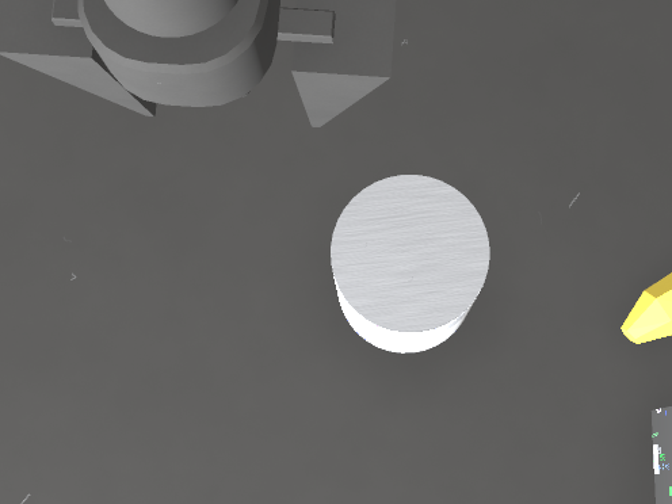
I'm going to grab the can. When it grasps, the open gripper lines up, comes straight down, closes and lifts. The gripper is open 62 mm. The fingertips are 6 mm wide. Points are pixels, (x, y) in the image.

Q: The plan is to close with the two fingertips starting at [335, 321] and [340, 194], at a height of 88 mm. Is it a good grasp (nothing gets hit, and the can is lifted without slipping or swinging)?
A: No
